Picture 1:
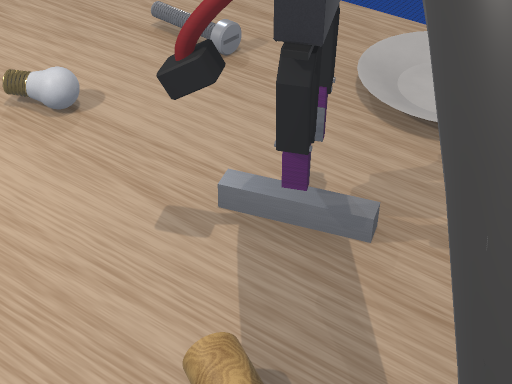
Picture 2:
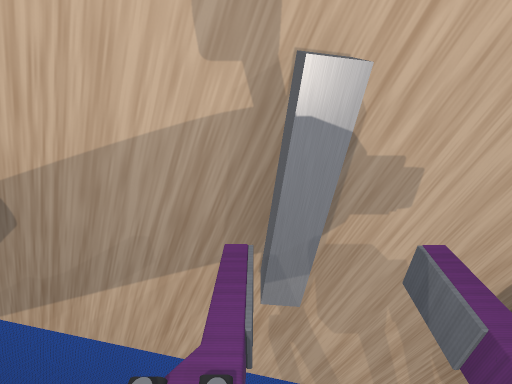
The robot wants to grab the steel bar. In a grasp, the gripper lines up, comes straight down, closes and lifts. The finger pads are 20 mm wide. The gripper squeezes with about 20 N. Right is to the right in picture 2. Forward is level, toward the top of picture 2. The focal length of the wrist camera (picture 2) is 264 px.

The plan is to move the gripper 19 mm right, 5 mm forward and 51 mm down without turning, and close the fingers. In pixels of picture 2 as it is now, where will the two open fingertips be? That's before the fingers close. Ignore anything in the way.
(290, 185) and (399, 186)

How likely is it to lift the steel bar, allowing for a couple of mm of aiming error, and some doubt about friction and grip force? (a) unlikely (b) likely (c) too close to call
a

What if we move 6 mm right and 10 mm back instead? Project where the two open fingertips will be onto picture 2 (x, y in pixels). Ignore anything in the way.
(267, 282) and (415, 282)

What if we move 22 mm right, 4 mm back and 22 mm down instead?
(302, 234) and (430, 234)
